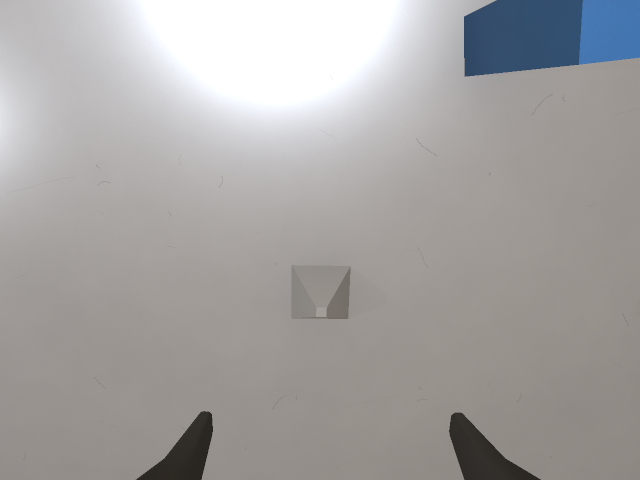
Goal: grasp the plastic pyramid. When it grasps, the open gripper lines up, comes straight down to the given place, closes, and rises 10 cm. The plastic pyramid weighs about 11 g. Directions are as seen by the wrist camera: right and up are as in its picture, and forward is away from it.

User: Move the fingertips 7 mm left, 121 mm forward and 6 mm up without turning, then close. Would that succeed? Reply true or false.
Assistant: false
